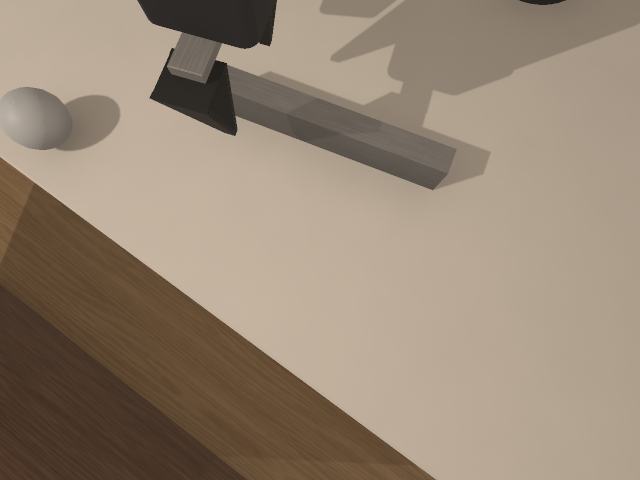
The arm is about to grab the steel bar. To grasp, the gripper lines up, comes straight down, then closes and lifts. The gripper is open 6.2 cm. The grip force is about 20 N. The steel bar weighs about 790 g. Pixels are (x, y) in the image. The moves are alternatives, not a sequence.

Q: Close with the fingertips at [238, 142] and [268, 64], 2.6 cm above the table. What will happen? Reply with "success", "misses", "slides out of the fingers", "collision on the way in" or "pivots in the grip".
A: pivots in the grip

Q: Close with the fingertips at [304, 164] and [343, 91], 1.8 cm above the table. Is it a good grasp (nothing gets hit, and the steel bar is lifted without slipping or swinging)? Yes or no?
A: Yes

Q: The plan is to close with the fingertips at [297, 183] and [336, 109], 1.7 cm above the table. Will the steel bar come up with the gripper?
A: Yes.

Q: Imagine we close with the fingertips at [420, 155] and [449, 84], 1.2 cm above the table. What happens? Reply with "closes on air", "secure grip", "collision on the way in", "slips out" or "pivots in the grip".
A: collision on the way in
